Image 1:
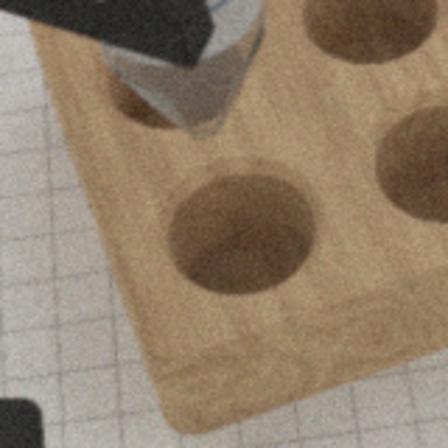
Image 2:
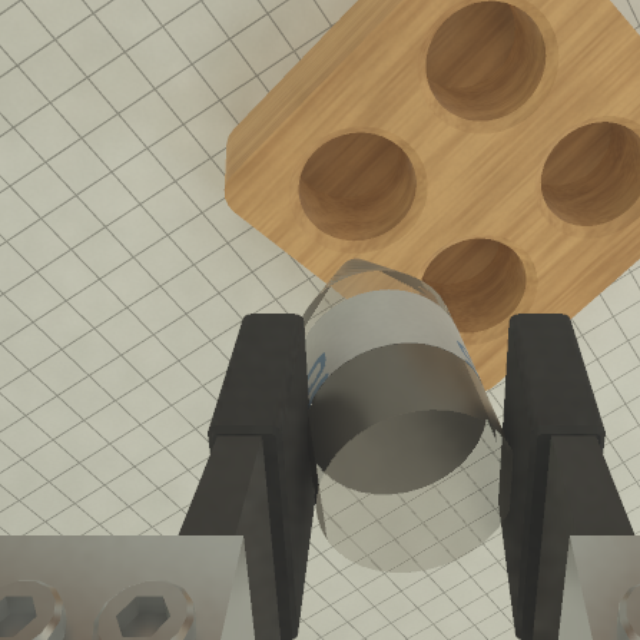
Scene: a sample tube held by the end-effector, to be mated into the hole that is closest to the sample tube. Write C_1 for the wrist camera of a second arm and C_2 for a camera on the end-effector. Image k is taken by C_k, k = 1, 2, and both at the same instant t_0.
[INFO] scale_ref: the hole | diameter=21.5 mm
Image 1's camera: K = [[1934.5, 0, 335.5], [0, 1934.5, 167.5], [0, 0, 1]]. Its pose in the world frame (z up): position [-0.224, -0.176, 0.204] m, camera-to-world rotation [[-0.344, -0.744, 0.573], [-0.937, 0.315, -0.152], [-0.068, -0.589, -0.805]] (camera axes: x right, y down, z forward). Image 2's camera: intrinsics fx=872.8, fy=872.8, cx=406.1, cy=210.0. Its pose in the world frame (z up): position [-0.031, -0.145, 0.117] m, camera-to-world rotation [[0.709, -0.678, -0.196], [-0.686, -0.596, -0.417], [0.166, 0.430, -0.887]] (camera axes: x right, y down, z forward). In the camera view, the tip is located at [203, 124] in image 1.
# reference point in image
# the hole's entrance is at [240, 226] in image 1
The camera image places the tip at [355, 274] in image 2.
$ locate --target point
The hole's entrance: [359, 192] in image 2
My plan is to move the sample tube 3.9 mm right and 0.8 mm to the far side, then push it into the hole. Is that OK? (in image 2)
Yes. It's already straight, so go ahead.
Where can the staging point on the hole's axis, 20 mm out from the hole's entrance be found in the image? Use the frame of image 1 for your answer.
[224, 142]
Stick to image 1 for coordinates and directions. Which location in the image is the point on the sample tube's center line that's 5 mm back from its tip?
[198, 99]
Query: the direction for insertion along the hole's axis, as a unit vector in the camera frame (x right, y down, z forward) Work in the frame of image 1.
[0.07, 0.59, 0.81]
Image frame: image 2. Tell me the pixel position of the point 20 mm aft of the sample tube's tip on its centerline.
[376, 346]
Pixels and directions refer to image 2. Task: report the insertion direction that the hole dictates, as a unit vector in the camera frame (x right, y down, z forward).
[-0.17, -0.43, 0.89]
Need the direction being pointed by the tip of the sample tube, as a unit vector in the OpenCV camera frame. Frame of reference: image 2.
[-0.19, -0.40, 0.90]
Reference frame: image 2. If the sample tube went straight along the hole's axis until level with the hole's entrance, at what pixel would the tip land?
[337, 193]
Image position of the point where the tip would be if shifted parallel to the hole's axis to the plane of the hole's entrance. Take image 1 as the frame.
[228, 247]
